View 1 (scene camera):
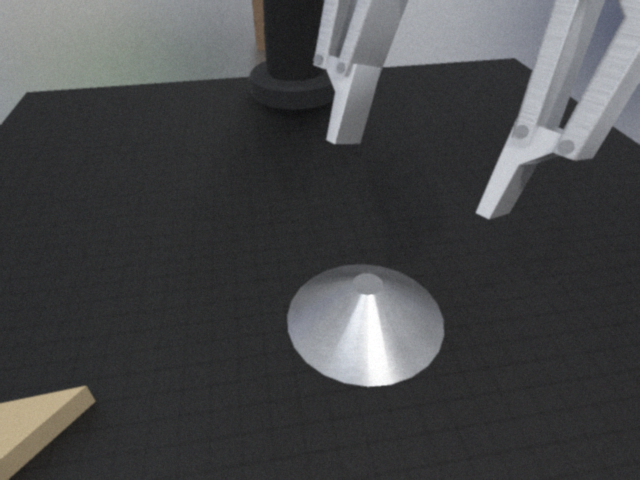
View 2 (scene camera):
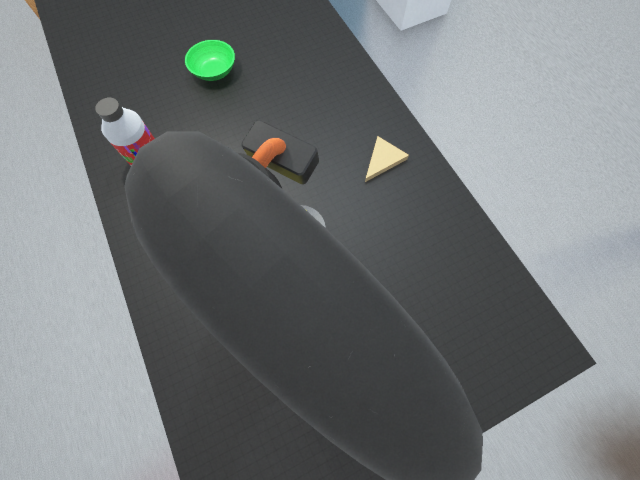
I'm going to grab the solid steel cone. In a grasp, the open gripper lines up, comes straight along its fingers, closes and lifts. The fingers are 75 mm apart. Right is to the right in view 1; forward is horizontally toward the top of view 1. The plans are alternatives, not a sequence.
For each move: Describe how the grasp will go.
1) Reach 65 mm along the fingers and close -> It slips out of the fingers as they lift.
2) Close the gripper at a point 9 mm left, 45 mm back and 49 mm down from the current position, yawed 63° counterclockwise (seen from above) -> The fingers miss it, and close on air.
